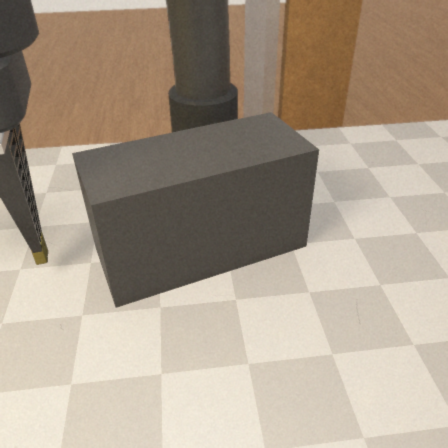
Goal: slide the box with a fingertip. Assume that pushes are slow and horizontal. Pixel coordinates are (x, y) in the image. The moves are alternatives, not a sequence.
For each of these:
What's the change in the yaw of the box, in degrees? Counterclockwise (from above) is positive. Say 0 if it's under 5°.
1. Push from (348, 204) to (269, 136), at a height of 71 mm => 35
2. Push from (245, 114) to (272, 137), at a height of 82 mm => -20
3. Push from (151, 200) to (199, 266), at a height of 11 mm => 48
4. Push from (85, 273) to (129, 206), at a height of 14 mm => -30
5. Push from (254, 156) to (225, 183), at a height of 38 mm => -14
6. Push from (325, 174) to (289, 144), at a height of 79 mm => 19
